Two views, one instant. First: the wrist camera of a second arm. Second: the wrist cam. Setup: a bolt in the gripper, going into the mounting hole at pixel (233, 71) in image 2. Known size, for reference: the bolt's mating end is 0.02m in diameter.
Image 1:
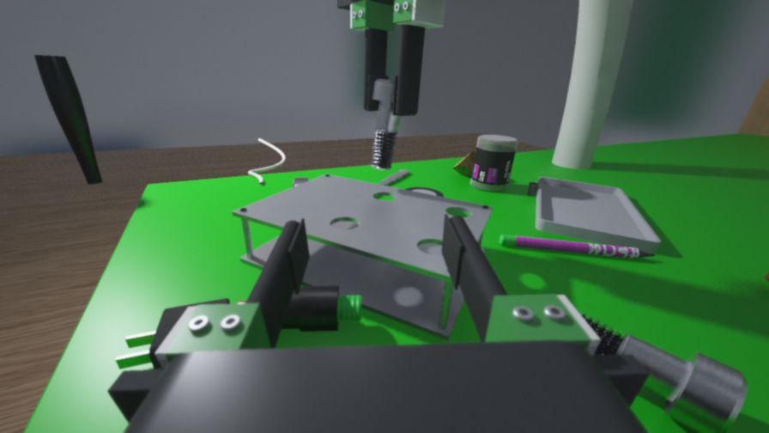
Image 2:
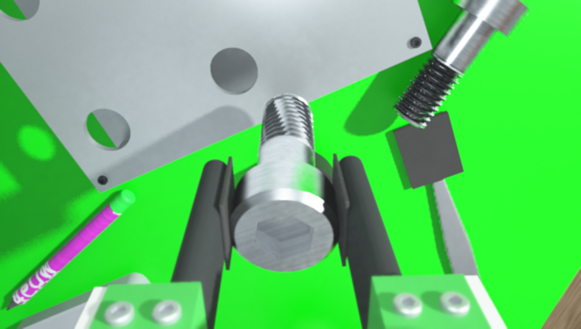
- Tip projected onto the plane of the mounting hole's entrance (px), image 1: [379, 186]
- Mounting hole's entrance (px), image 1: [384, 196]
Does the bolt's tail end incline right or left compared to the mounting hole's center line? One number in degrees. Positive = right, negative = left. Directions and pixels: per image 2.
-1
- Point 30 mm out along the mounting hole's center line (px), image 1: [386, 161]
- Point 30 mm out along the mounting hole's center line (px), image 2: [227, 96]
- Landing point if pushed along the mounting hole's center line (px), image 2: [286, 99]
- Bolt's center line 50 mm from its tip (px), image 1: [390, 108]
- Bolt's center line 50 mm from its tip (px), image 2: [285, 192]
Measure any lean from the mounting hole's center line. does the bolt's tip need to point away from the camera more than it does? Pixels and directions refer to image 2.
yes
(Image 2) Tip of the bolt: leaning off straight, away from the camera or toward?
Toward
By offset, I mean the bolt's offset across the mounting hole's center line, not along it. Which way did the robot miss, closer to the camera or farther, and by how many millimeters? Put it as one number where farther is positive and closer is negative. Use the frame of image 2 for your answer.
+9.7 mm
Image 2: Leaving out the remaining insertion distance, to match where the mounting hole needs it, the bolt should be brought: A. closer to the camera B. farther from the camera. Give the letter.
A
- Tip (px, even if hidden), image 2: [287, 115]
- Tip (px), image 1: [380, 167]
